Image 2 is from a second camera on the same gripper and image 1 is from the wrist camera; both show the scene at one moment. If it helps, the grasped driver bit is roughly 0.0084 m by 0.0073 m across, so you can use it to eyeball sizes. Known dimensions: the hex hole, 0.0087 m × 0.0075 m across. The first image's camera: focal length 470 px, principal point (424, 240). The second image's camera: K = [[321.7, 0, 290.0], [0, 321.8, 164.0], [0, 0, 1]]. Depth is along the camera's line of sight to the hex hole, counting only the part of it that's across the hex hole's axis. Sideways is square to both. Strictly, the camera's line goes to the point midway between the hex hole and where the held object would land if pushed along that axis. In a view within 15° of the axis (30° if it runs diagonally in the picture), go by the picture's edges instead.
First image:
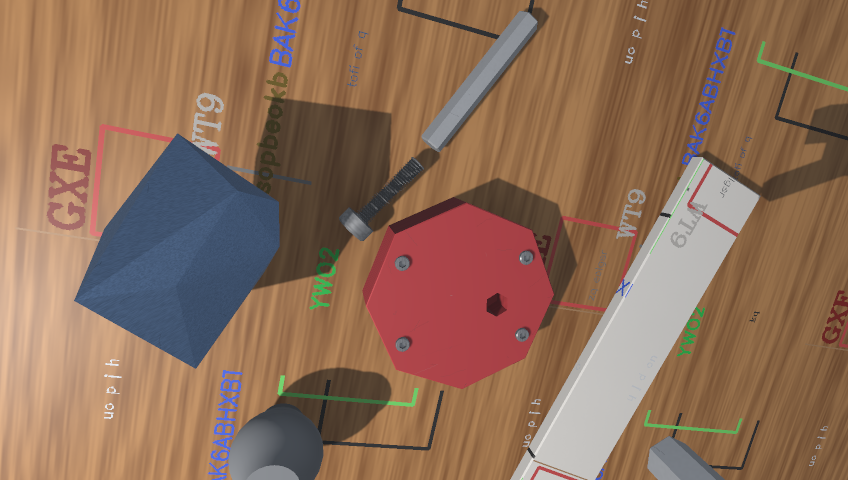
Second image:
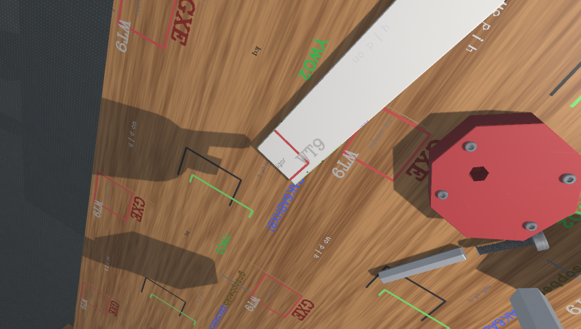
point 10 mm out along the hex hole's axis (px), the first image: (507, 315)

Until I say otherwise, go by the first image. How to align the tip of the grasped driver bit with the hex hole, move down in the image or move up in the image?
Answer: up
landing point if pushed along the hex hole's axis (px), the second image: (472, 167)

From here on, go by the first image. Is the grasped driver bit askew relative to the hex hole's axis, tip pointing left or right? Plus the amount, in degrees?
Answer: 1° right
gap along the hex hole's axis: 78.4 mm
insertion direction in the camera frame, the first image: [-0.20, -0.20, 0.96]
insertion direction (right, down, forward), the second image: [0.30, -0.43, 0.85]
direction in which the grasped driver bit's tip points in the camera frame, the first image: [-0.18, -0.23, 0.96]
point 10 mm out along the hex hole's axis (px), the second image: (483, 184)
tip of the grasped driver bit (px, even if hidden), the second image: (527, 297)
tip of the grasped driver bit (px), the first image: (664, 454)
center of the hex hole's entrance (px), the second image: (478, 174)
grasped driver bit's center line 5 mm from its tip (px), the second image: (534, 312)
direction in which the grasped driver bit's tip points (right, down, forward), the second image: [0.27, -0.41, 0.87]
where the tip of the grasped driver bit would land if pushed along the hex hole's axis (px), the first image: (507, 309)

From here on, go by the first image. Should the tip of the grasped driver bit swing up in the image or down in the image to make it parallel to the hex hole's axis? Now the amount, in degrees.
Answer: 2° down

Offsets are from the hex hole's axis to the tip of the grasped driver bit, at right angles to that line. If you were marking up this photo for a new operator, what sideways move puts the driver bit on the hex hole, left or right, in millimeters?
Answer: Left, 3.9 mm

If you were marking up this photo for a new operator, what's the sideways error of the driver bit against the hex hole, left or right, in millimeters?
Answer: Right, 3.9 mm
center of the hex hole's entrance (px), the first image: (497, 304)
